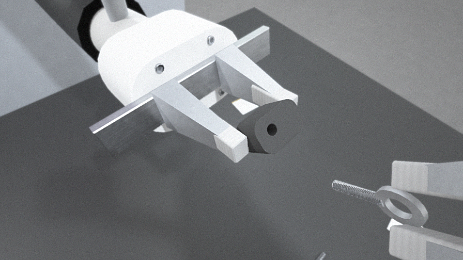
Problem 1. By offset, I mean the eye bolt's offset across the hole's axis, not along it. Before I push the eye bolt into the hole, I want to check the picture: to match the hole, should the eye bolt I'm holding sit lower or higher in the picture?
higher
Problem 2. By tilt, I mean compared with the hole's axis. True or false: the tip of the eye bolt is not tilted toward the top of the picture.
False
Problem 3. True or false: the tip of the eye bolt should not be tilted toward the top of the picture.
True
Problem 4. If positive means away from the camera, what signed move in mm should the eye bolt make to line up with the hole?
-23.1 mm
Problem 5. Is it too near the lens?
No
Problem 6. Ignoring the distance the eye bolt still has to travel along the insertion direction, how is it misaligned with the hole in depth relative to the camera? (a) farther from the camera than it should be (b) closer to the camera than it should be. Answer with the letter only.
a
